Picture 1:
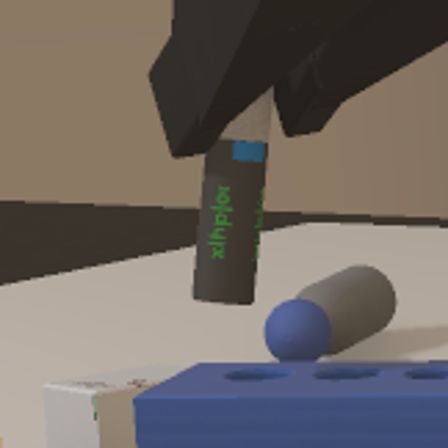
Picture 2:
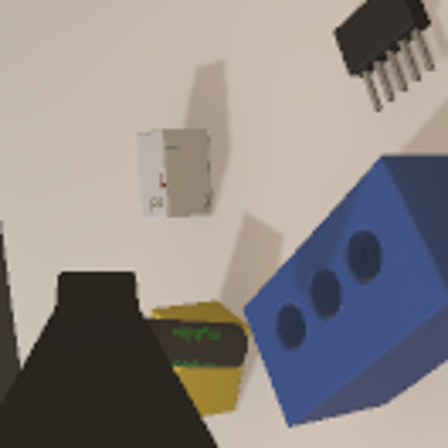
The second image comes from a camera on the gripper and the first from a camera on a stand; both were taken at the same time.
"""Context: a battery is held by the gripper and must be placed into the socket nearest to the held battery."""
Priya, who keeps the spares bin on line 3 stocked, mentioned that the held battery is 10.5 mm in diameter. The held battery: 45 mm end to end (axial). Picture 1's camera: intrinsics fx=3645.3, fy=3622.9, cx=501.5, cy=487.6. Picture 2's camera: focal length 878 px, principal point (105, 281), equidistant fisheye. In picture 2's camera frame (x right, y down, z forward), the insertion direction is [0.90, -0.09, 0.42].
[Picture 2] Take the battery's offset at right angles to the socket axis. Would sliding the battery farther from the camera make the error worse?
Yes

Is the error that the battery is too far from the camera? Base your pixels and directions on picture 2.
Yes

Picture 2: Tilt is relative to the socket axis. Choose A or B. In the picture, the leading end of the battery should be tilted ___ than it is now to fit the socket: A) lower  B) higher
B

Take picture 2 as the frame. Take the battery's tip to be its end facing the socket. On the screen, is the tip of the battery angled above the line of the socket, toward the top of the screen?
No
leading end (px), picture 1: (222, 302)
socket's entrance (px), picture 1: (258, 374)
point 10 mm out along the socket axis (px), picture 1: (254, 316)
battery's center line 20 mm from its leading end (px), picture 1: (233, 185)
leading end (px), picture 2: (235, 346)
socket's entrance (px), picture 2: (289, 326)
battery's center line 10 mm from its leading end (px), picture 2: (199, 344)
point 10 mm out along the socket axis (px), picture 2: (254, 331)
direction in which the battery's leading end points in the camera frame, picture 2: [0.89, 0.08, 0.46]
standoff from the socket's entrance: 0.0126 m
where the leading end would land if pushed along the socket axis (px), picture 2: (279, 339)
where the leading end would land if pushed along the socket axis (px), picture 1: (227, 375)
